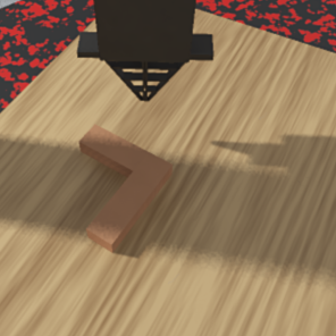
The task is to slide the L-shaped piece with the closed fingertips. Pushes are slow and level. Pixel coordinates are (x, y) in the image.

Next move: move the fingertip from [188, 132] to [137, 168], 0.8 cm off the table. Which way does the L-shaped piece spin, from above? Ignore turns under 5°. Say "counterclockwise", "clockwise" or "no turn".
no turn
